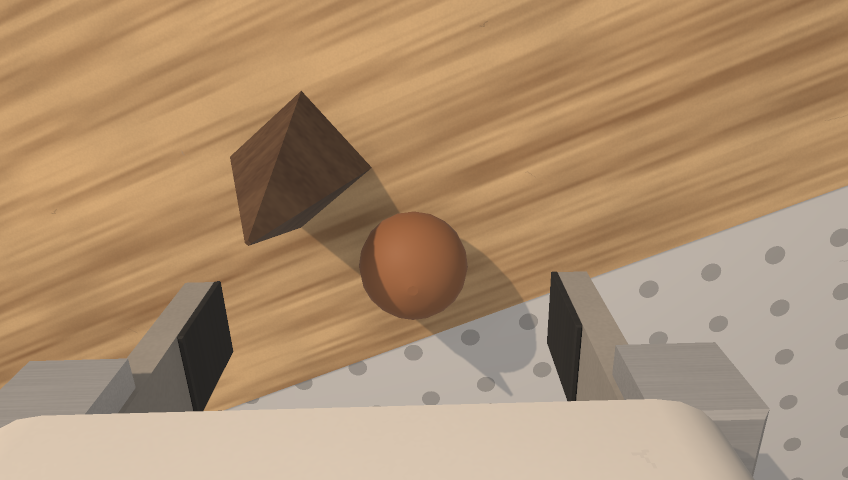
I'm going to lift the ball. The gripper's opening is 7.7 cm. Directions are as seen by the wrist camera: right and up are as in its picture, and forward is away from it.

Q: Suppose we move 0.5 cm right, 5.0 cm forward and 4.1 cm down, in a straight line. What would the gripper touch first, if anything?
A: Nothing
